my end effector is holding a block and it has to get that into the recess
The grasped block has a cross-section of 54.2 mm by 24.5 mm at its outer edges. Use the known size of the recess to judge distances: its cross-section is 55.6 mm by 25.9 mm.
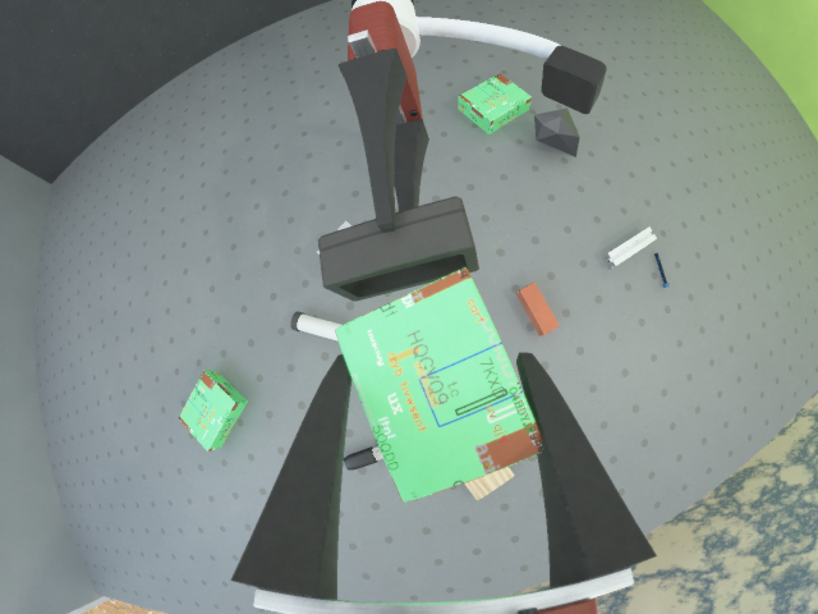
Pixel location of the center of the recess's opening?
(405, 277)
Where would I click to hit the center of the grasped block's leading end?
(405, 304)
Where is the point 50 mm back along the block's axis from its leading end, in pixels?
(455, 425)
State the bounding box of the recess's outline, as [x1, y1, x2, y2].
[337, 253, 468, 297]
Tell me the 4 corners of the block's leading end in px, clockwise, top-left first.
(332, 329), (466, 266), (471, 282), (357, 335)
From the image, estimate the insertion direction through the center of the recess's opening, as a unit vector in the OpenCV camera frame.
[-0.18, -0.96, 0.21]
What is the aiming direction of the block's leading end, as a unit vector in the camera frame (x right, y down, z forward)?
[-0.37, -0.89, 0.25]
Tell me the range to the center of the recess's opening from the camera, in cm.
15.6 cm
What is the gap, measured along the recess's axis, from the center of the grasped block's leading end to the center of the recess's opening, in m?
0.0161 m
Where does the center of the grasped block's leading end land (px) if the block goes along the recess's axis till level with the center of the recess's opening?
(398, 266)
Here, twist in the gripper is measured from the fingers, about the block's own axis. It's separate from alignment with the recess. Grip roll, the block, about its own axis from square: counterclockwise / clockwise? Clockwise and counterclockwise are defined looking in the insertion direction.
counterclockwise
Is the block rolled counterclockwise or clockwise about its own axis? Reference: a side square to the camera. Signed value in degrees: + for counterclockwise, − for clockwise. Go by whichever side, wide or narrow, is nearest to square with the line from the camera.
+10
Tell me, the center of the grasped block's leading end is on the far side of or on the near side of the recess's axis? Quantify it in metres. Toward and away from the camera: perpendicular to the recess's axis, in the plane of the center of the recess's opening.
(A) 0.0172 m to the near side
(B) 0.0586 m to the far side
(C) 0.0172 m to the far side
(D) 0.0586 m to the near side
A
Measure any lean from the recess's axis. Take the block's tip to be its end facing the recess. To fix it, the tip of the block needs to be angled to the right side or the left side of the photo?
It needs to be angled to the right side.
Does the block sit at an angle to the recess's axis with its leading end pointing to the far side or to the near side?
far side
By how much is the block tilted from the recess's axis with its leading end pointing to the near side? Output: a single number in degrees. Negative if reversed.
-2
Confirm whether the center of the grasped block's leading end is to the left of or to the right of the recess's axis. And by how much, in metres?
left, 0.0021 m
